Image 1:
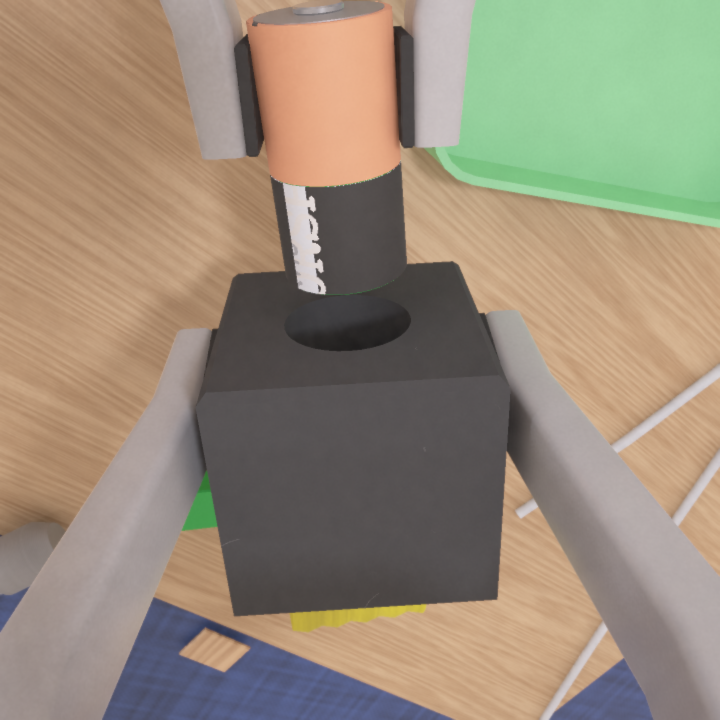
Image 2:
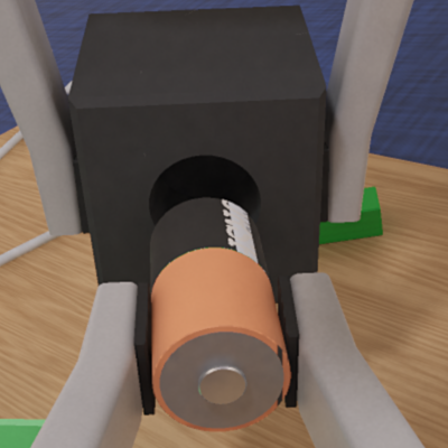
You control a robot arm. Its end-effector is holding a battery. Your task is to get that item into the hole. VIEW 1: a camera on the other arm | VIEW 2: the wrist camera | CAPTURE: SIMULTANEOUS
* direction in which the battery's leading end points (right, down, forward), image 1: [0.09, 0.84, 0.54]
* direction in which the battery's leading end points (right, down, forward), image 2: [-0.09, -0.58, 0.81]
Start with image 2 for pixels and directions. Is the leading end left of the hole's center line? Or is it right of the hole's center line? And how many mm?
0.4 mm left
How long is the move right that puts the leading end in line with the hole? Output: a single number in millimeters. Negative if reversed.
0.4
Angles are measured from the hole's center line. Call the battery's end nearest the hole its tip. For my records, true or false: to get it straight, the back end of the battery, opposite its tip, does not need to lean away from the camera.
False
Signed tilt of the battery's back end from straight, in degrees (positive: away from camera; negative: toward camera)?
-3°
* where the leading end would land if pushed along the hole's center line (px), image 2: (204, 223)
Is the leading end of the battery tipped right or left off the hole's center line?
left
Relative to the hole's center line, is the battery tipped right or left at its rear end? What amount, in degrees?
2° right
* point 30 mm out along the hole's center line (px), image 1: (339, 182)
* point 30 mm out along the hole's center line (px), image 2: (208, 279)
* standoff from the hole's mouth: 10.2 mm
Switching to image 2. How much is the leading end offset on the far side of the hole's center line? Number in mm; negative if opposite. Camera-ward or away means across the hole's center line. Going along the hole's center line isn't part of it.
5.0
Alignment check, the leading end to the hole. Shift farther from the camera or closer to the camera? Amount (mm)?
5.0 mm closer
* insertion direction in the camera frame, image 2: [-0.05, -0.63, 0.77]
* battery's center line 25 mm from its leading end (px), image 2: (212, 306)
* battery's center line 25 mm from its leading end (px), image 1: (333, 151)
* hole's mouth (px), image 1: (347, 321)
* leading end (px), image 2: (205, 246)
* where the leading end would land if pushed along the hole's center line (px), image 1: (348, 311)
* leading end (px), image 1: (346, 267)
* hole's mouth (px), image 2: (205, 205)
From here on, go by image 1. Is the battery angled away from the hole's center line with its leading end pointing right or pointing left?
right
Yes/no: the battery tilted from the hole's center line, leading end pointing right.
yes
